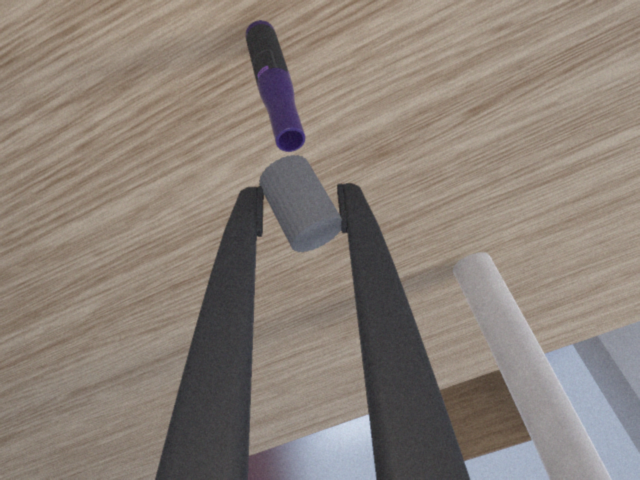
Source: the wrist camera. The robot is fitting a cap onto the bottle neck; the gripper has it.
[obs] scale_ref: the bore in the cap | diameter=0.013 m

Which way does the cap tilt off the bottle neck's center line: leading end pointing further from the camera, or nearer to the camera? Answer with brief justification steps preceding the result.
If it were straight, the cap would be seen about 45° from end-on
It's seen about 56° from end-on
Its tail end leans 56 - 45 = 11° further from the camera, so its leading end points nearer to the camera
Final answer: nearer
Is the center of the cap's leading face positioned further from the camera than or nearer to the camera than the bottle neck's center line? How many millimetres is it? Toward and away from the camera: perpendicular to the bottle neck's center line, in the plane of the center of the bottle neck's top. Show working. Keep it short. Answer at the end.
Leading end at (284, 174), bottle neck at (290, 140)
Gap along the axis ≈ 20.2 mm
Pushed straight on, it lands at (274, 137)
Its miss has a component of 7.6 px nearer to the camera
Scale that way ≈ 2.06 px/mm
Offset = 7.6 / 2.06 = 3.7 mm
Final answer: nearer, 3.7 mm
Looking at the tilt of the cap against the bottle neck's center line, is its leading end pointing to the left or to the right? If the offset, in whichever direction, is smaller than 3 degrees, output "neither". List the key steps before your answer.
Leading end at (284, 174)
20 mm back along its center line: (308, 219)
If it were straight, that would be at (295, 217)
The difference has a component of 12.8 px to the right
At about 3.07 px/mm, that's 12.8 / 3.07 = 4.2 mm
Its tail end leans asin(4.2 / 20) = 12° that way, so its leading end points to the left
Final answer: left
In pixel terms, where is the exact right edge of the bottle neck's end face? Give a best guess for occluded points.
(305, 136)
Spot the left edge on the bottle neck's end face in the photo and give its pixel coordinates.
(275, 144)
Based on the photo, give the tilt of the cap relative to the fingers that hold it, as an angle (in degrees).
25 degrees
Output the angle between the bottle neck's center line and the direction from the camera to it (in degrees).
41 degrees
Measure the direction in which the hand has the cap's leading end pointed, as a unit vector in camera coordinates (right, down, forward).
[-0.44, -0.80, 0.40]
